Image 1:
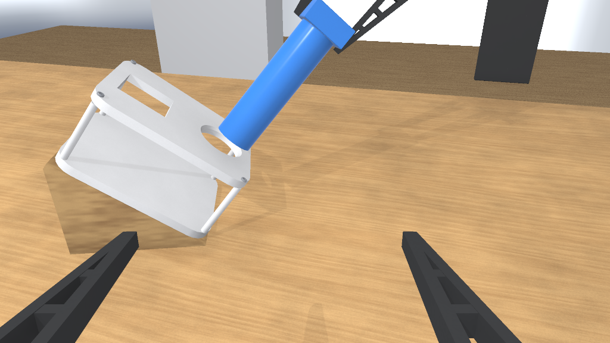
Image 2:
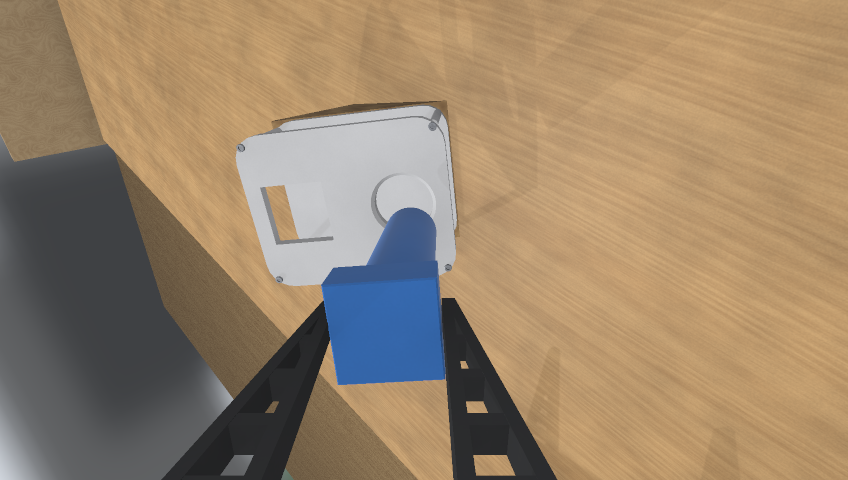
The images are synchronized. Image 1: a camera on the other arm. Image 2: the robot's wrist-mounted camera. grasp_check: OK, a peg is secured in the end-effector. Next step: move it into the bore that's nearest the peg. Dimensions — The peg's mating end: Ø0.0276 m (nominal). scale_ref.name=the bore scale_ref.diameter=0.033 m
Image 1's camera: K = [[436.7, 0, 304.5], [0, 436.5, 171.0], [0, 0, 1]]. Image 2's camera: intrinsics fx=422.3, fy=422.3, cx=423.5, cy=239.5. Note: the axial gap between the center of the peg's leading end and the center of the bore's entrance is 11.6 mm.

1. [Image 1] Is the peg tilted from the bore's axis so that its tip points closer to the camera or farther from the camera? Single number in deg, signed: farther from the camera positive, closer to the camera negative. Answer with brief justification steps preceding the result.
If it were straight, the peg would be seen about 69° from end-on
It's seen about 77° from end-on
Its tail end leans 77 - 69 = 8° farther from the camera, so its tip points closer to the camera
Answer: -8

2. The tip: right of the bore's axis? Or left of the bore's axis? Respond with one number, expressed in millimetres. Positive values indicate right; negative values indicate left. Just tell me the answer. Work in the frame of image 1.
6.2

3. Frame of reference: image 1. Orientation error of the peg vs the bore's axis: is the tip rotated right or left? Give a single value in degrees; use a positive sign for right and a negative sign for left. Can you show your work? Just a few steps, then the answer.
Tip at [233, 138]
50 mm back along its center line: [276, 84]
If it were straight, that would be at [273, 84]
The difference has a component of 2.4 px right
At about 1.44 px/mm, that's 2.4 / 1.44 = 1.7 mm
Its tail end leans asin(1.7 / 50) = 2° that way, so its tip points left
Answer: -2

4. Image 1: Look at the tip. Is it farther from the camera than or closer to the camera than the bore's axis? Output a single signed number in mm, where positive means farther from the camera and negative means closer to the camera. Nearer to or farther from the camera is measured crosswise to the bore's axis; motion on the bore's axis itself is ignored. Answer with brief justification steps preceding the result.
Image 1: tip at [233, 138], bore at [221, 140]
Image 2: tip at [411, 232], bore at [403, 204]
Let g be the gap along the axis, d the offset away from image 1's camera, and s the offset to the right in image 1
s ≈ 6.2 mm
In image 1 it looks 6.6 mm out along the axis: 0.93 g + 0.37 d = 6.6
In image 2 it looks 12.4 mm out along the axis: 0.35 g - 0.9 d - 0.27 s = 12.4
Solving: g = 11.5 mm, d = -11.2 mm
Answer: -11.2
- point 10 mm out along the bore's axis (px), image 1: [228, 130]
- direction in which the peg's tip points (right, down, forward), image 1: [-0.64, 0.75, 0.18]
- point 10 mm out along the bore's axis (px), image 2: [401, 210]
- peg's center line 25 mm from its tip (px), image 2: [407, 245]
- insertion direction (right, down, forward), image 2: [0.08, -0.41, 0.91]
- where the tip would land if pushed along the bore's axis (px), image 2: [413, 224]
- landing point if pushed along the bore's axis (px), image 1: [225, 150]
